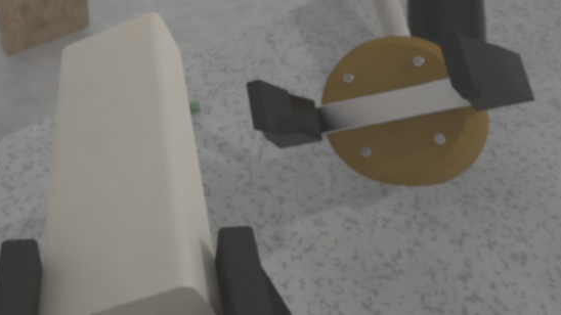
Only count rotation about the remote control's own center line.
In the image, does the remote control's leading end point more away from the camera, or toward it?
away
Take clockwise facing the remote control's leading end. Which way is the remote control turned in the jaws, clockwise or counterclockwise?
clockwise
